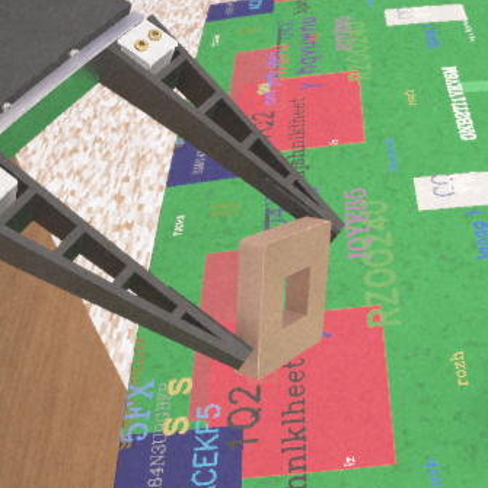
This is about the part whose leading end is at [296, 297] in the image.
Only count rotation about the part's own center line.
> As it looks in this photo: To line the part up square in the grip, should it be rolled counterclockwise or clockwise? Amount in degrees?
30° counterclockwise

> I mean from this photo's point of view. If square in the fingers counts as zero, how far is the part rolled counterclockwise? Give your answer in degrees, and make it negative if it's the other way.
-30

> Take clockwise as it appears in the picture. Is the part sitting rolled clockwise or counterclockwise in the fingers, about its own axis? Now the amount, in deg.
30° clockwise

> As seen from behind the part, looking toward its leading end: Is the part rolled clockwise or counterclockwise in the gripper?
counterclockwise
